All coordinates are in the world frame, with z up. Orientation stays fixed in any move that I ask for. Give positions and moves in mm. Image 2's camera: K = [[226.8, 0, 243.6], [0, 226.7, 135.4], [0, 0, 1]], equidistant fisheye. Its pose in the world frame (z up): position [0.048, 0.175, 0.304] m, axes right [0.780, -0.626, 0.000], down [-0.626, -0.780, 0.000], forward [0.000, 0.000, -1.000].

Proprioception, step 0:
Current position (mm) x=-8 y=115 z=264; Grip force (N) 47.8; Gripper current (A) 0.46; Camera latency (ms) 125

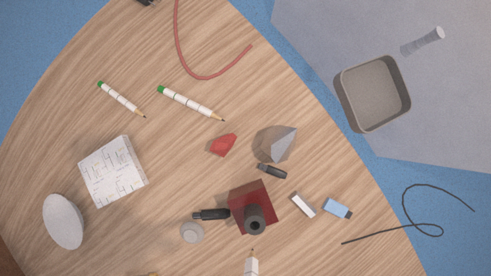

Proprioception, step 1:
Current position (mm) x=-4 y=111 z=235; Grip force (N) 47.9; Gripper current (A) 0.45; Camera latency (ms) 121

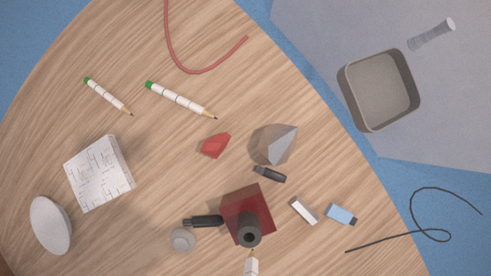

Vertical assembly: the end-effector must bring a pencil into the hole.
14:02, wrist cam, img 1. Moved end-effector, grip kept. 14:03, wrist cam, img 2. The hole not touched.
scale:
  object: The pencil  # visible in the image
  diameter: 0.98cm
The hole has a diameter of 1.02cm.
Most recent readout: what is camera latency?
121 ms
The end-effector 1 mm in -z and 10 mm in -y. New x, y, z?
x=-4 y=101 z=234
